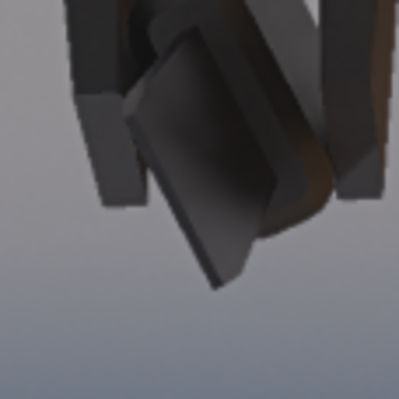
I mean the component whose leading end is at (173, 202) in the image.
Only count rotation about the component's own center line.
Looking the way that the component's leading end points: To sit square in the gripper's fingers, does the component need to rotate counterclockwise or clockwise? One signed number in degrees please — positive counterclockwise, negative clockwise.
+24.6
